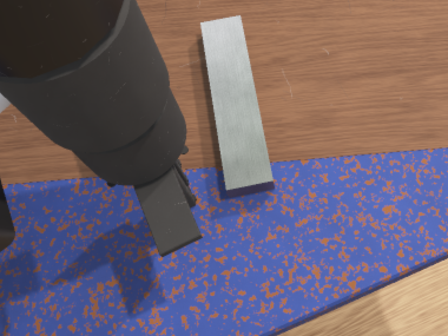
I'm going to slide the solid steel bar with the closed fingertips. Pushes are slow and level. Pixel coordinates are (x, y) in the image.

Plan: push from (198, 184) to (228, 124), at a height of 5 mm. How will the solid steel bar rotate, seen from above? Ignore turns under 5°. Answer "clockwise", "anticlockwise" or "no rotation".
anticlockwise
